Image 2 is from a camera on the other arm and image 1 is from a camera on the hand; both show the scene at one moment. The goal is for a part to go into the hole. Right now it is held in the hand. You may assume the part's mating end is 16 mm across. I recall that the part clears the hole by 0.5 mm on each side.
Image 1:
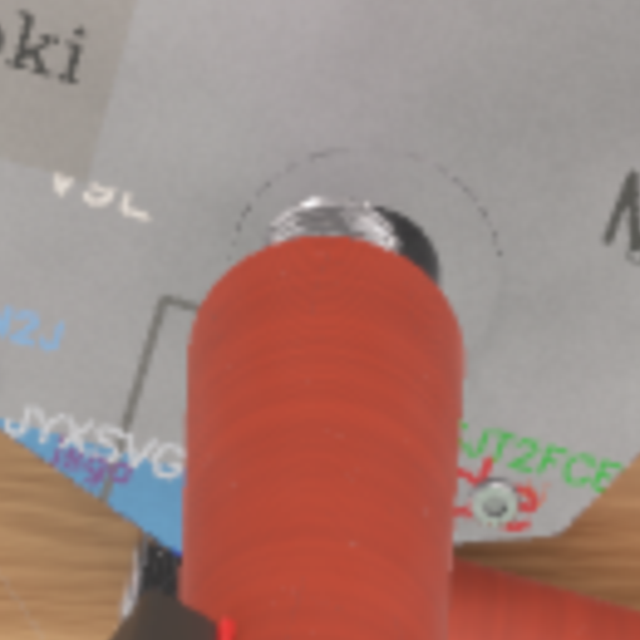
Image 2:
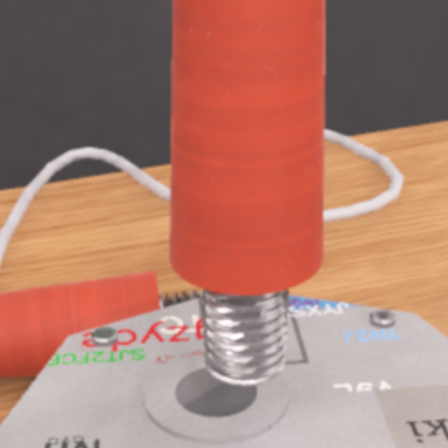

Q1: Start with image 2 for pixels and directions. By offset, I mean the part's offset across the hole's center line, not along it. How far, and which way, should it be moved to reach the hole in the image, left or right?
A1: 5.7 mm left

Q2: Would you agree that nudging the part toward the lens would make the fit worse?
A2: Yes
